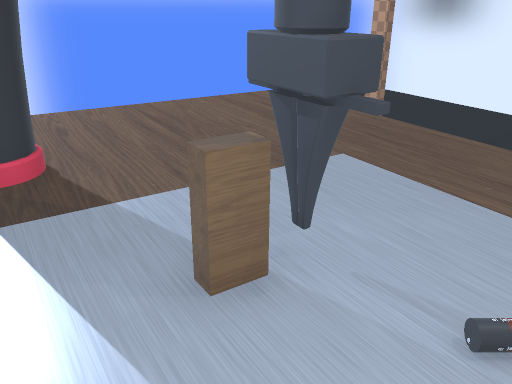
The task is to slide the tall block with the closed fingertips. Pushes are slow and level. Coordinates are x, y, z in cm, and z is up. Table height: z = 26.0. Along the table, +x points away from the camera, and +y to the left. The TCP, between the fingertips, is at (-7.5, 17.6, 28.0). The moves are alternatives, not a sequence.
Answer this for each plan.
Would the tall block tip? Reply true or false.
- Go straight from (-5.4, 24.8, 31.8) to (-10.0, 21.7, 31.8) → true
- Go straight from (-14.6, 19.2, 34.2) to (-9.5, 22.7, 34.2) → true
